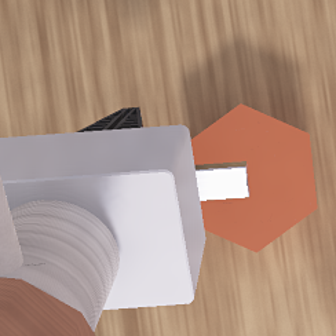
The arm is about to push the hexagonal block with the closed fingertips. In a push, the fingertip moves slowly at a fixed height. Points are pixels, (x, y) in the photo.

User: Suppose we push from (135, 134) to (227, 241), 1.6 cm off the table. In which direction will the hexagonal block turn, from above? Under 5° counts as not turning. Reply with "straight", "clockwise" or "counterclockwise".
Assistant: counterclockwise
